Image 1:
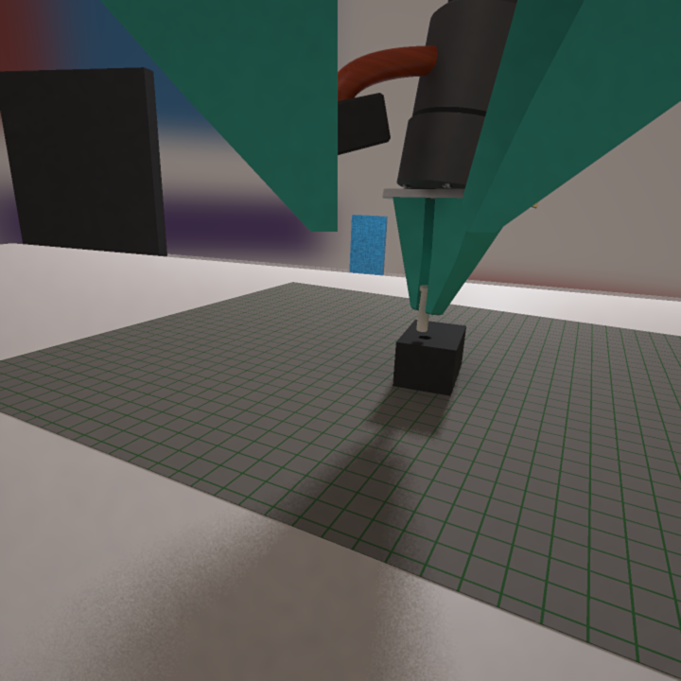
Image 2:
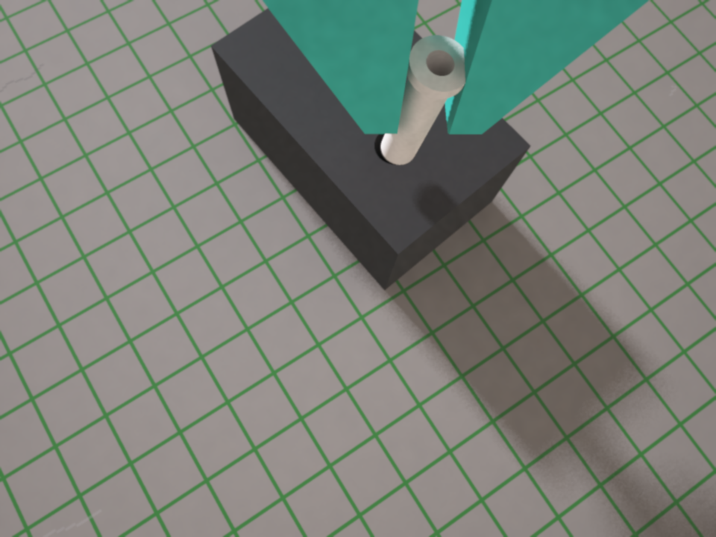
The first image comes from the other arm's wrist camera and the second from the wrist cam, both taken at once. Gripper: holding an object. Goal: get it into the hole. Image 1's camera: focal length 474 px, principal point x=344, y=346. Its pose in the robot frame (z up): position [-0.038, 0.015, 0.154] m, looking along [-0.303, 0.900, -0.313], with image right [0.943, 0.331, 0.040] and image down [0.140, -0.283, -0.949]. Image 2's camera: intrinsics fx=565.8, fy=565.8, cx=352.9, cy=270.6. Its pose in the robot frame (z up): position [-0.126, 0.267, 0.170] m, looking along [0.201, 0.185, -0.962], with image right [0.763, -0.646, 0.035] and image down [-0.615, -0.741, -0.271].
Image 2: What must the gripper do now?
Tilt the object's upper end 6 degrees to the left, pivoting on its bottom. Move the object 1 mm to the left and 3 mm away from the viewer. Then slide it straight in.
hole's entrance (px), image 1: x=425, y=337
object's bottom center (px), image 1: x=421, y=329
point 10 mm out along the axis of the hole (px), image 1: x=426, y=322
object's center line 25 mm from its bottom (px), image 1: x=427, y=291
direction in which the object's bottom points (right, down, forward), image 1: [-0.06, 0.91, 0.41]
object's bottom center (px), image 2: x=398, y=148
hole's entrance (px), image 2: x=394, y=146
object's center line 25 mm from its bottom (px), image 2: x=435, y=73
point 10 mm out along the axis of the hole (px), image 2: x=400, y=119
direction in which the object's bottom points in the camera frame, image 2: [-0.14, 0.23, 0.96]
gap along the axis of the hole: 5 mm
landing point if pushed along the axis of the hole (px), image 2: x=395, y=161
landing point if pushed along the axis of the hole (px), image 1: x=420, y=338
